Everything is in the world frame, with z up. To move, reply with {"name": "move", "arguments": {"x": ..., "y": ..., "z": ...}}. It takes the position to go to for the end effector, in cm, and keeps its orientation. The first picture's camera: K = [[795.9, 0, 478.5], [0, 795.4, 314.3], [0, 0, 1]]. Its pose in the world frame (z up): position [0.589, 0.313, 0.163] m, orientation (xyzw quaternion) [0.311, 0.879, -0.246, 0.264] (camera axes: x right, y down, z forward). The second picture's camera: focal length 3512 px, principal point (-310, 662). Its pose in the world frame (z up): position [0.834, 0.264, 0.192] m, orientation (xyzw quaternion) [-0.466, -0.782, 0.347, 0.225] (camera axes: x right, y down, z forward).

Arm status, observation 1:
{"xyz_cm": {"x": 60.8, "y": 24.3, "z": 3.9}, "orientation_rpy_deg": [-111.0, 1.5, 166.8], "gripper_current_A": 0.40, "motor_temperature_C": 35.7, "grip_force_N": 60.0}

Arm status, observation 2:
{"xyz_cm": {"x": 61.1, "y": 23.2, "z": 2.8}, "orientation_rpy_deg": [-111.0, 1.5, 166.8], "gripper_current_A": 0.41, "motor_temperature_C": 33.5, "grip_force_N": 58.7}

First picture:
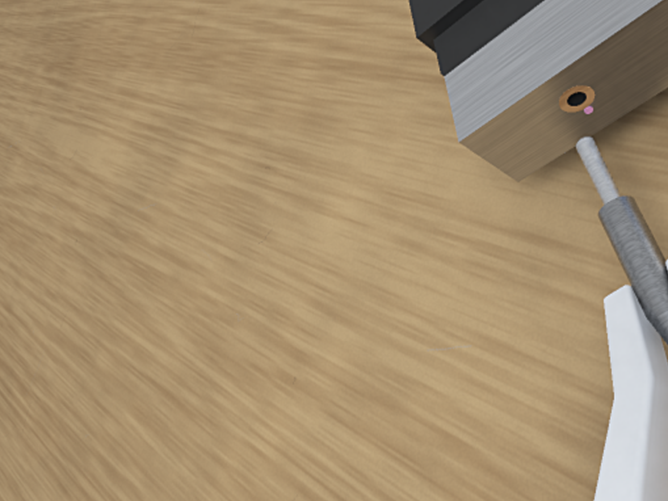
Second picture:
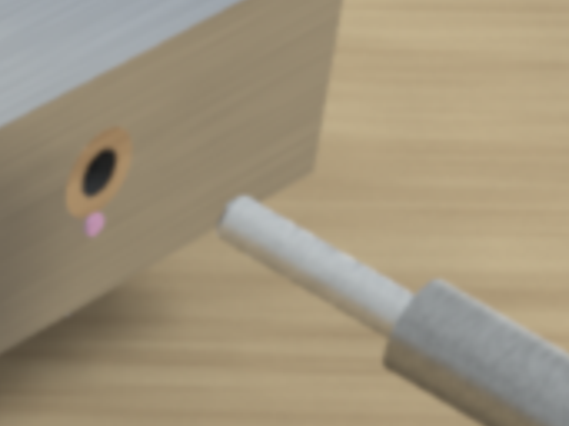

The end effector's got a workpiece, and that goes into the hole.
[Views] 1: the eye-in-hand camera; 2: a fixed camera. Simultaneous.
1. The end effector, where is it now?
{"x": 61.1, "y": 23.2, "z": 2.8}
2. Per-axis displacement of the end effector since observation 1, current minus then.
{"x": 0.3, "y": -1.1, "z": -1.1}
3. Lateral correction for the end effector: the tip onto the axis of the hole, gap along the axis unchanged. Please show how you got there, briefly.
Now at {"x": 61.1, "y": 23.2, "z": 2.8}
Move by {"x": 0.0, "y": 0.0, "z": -0.3}
x: 61.1 + 0.0 = 61.1
y: 23.2 + 0.0 = 23.2
z: 2.8 - 0.3 = 2.5
=> {"name": "move", "arguments": {"x": 61.1, "y": 23.2, "z": 2.5}}
